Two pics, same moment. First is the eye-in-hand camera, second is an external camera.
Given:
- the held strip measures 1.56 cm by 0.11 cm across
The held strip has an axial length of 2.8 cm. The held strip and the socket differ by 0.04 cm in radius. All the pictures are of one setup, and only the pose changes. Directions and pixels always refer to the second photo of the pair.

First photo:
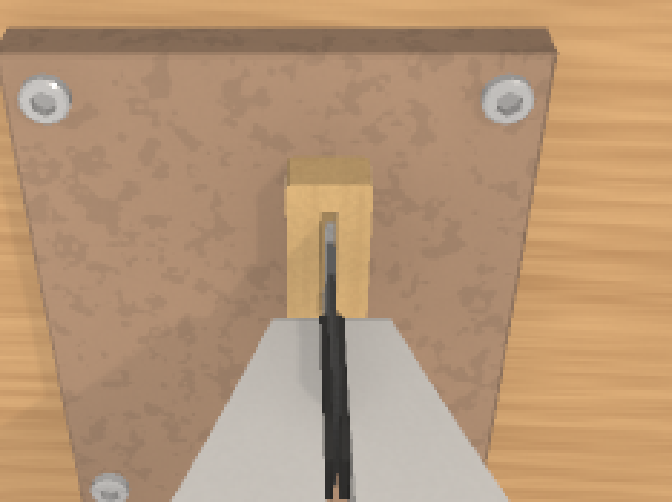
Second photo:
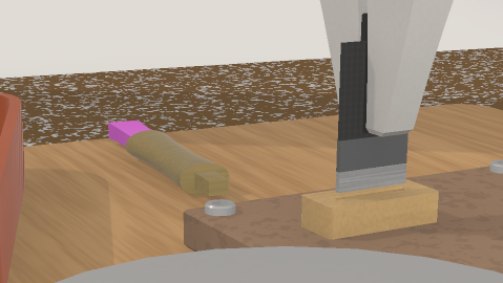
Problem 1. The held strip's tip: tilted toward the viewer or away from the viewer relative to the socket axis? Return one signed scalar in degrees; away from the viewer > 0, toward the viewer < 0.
0

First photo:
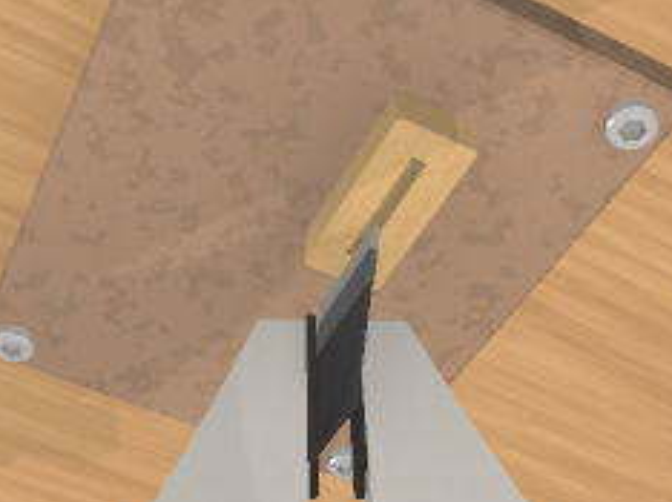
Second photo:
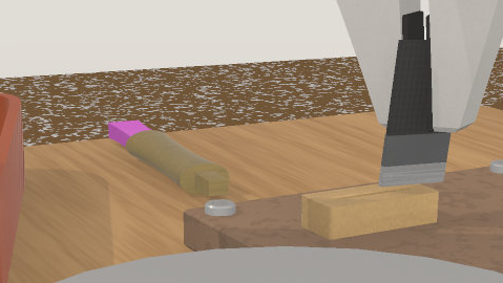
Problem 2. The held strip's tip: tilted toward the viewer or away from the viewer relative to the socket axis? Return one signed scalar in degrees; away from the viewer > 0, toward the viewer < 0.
0
